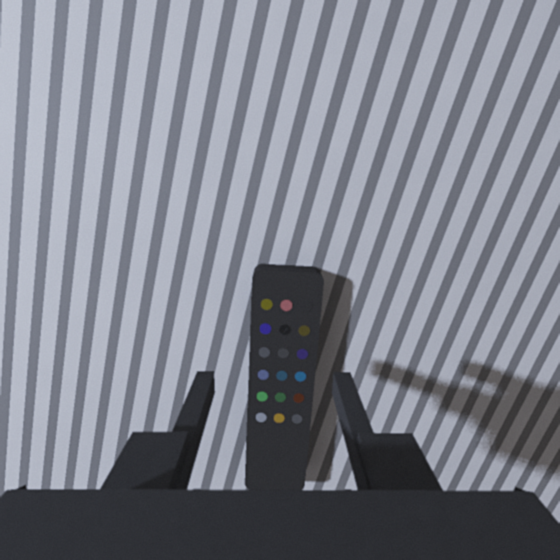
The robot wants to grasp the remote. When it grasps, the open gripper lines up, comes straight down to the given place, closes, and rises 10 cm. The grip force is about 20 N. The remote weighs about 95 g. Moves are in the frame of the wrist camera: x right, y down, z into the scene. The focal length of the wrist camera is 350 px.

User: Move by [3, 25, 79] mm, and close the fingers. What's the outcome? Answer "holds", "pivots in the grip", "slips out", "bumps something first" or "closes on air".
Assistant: holds

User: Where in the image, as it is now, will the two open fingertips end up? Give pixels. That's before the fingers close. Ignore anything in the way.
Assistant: [241, 383] and [319, 383]
